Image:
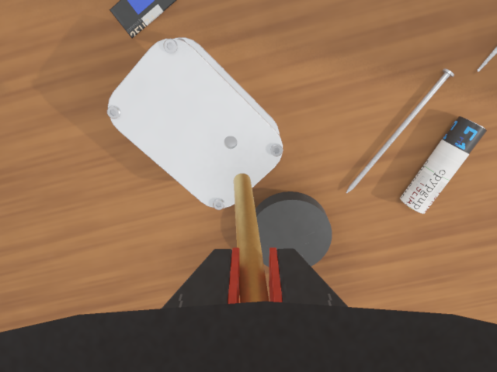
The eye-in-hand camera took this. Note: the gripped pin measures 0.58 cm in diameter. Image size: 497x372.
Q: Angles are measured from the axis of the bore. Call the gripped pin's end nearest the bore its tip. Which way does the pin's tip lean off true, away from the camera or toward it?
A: Toward
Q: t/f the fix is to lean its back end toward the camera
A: true
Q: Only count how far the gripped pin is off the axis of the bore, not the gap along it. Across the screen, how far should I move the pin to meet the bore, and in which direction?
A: 6.1 mm to the left
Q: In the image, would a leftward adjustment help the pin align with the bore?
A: Yes
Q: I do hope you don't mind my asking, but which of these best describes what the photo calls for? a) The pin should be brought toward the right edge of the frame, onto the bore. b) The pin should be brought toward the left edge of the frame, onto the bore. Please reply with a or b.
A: b
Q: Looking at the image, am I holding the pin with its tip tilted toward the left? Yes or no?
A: Yes
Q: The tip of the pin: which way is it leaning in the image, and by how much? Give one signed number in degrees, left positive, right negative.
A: 4°
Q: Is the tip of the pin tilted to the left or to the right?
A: The tip is tilted to the left.
